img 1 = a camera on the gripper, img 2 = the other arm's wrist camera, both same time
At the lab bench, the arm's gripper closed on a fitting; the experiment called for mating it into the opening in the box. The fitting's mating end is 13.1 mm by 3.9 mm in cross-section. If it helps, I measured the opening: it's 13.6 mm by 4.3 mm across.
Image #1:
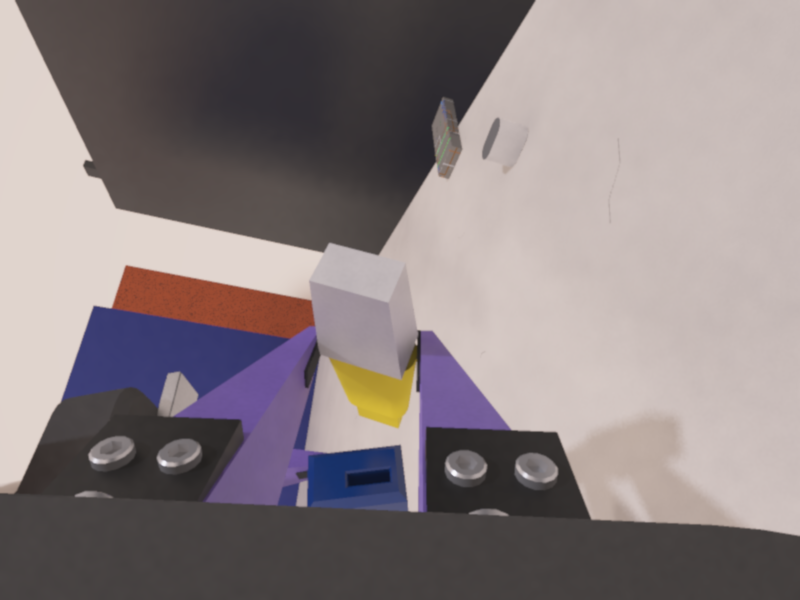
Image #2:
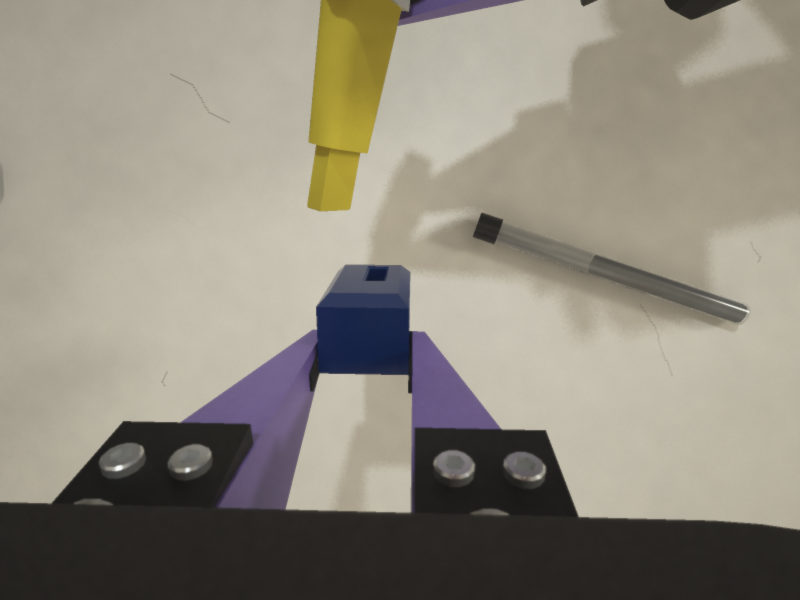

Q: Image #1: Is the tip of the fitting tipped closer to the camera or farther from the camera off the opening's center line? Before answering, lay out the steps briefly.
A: Tip at (380, 416)
50 mm back along its center line: (368, 338)
If it were straight, that would be at (367, 304)
The difference has a component of 31.1 px closer to the camera
At about 3.15 px/mm, that's 31.1 / 3.15 = 9.9 mm
Its back end leans asin(9.9 / 50) = 11° that way, so its tip points farther from the camera
Final answer: farther
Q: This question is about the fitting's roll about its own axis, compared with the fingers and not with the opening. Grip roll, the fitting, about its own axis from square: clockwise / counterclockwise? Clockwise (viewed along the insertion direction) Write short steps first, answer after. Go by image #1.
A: Across its tip, its midline runs from (362, 410) to (399, 423)
Square in the fingers, that would run from (361, 416) to (400, 417)
So it's rolled about 17° clockwise
Final answer: clockwise
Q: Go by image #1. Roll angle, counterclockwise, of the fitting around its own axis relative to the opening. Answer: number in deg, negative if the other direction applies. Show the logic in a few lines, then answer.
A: Across its tip, its midline runs from (362, 410) to (399, 423)
Matched to the opening, that would run from (360, 419) to (400, 414)
So it's rolled about 26° clockwise
Final answer: -26
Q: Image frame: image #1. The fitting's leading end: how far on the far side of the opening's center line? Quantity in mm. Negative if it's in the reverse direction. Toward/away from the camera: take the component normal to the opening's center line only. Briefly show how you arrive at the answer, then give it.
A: Image #1: tip at (380, 416), opening at (368, 476)
Image #2: tip at (329, 208), opening at (376, 273)
Let g be the gap along the axis, d the offset away from image #1's camera, and s the offset to the right in image #1
s ≈ 6.5 mm
In image #1 it looks 16.4 mm out along the axis: 0.44 g + 0.9 d - 0.04 s = 16.4
In image #2 it looks 15.8 mm out along the axis: 0.97 g + 0.24 s = 15.8
Solving: g = 14.7 mm, d = 11.3 mm
Final answer: 11.3
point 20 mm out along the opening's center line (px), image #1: (362, 445)
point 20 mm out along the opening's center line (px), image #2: (375, 188)
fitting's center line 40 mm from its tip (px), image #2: (358, 30)
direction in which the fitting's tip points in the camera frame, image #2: [-0.21, 0.93, 0.31]
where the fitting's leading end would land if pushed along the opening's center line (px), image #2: (331, 267)
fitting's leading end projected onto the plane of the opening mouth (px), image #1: (383, 440)
